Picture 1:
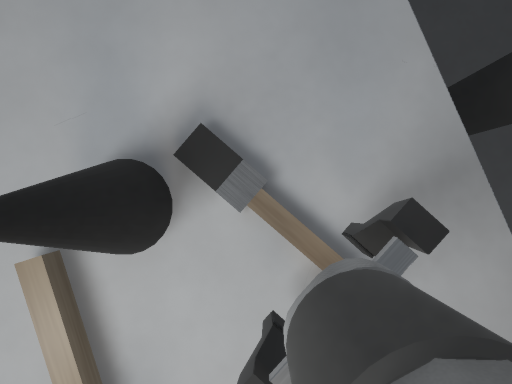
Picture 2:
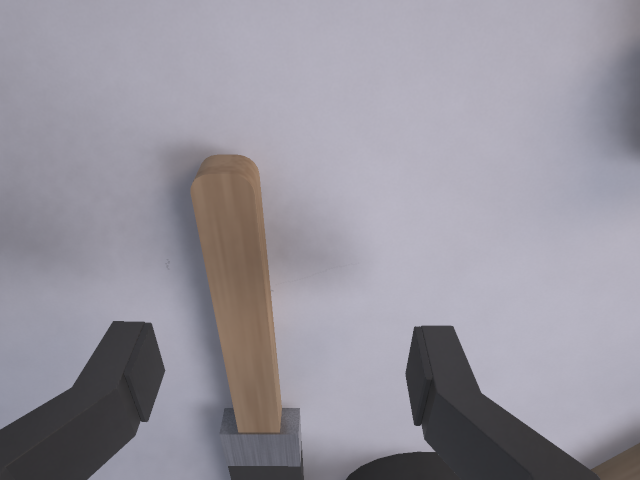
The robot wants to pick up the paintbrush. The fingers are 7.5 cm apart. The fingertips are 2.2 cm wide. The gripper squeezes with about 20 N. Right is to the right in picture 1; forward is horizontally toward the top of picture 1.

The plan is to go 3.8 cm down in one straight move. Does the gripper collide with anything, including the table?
Yes.
